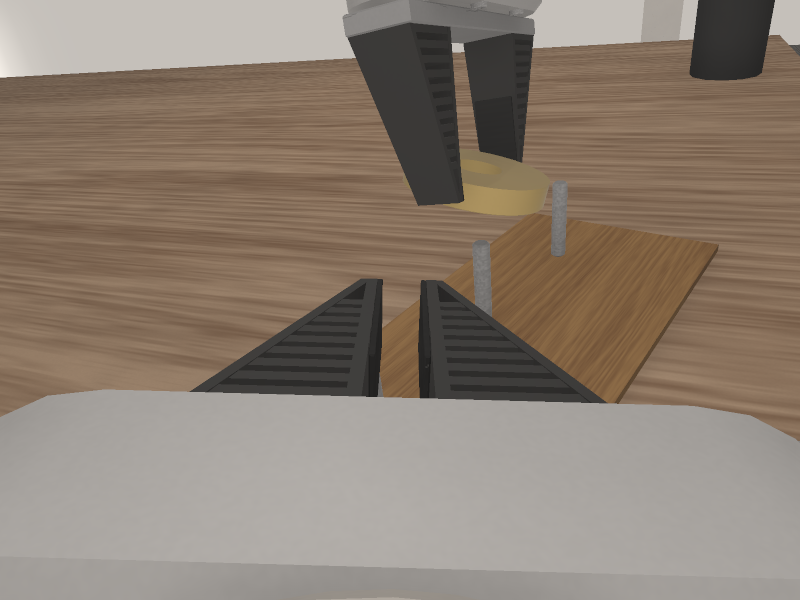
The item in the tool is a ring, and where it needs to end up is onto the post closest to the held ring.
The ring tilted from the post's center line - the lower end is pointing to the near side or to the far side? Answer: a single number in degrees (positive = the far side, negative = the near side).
-5
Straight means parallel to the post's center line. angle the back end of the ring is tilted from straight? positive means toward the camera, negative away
-5°
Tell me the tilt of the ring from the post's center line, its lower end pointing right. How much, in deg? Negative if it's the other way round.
-14
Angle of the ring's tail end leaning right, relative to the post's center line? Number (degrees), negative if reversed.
14
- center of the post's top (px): [480, 242]
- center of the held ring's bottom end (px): [472, 190]
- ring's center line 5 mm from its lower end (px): [475, 177]
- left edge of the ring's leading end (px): [402, 178]
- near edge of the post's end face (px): [481, 245]
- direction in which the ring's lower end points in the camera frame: [-0.15, 0.88, 0.45]
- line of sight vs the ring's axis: 75°
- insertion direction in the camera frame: [0.11, 0.86, 0.51]
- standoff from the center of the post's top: 20.9 mm
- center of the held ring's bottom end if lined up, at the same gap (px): [478, 191]
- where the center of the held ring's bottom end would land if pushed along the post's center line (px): [475, 241]
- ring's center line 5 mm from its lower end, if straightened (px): [472, 177]
